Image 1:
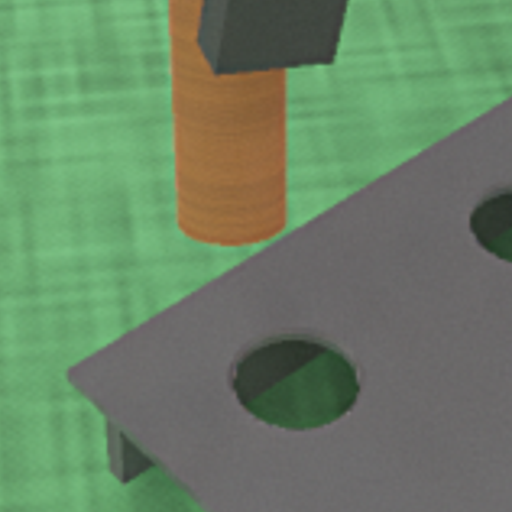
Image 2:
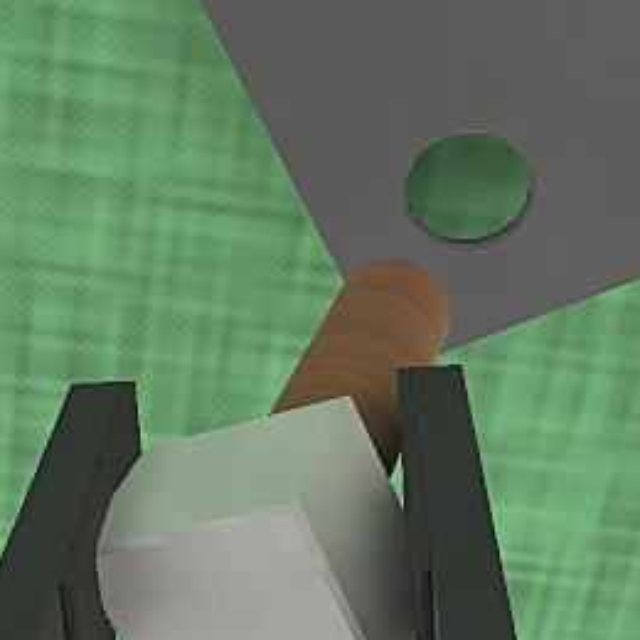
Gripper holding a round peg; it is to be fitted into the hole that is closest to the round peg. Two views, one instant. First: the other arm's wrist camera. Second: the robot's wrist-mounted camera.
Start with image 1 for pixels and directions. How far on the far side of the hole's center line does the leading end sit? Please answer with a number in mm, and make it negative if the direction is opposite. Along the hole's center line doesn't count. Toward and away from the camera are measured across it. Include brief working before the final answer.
Image 1: leading end at (232, 219), hole at (296, 377)
Image 2: leading end at (394, 310), hole at (468, 191)
Let g be the gap along the axis, d the offset away from image 1's camera, and s the offset to the right in image 1
s ≈ -7.7 mm
In image 1 it looks 16.8 mm out along the axis: 0.65 g + 0.76 d + 0.02 s = 16.8
In image 2 it looks 10.7 mm out along the axis: 0.47 g - 0.47 d - 0.75 s = 10.7
Solving: g = 17.7 mm, d = 7.2 mm
Final answer: 7.2

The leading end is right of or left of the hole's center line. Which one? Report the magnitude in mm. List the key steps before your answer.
Leading end at (232, 219), hole at (296, 377)
Gap along the axis ≈ 17.6 mm
Pushed straight in, it lands at (231, 328)
Its miss has a component of 66.5 px left
Scale that way ≈ 8.66 px/mm
Offset = 66.5 / 8.66 = 7.7 mm
Final answer: left, 7.7 mm

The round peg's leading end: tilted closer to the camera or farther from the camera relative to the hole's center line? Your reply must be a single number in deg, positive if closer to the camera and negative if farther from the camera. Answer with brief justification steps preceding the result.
Leading end at (232, 219)
10 mm back along its center line: (230, 135)
If it were straight, that would be at (232, 150)
The difference has a component of 17.5 px farther from the camera
At about 6.28 px/mm, that's 17.5 / 6.28 = 2.8 mm
Its rear end leans asin(2.8 / 10) = 16° that way, so its leading end points closer to the camera
Final answer: 16
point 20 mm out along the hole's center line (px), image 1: (303, 252)
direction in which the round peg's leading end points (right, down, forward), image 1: [0.03, 0.85, 0.52]
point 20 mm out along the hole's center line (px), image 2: (487, 281)
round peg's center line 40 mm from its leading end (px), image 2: (279, 549)
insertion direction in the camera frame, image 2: [-0.01, -0.40, 0.92]
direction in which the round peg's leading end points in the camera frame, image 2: [0.26, -0.34, 0.90]
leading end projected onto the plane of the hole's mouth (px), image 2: (387, 229)
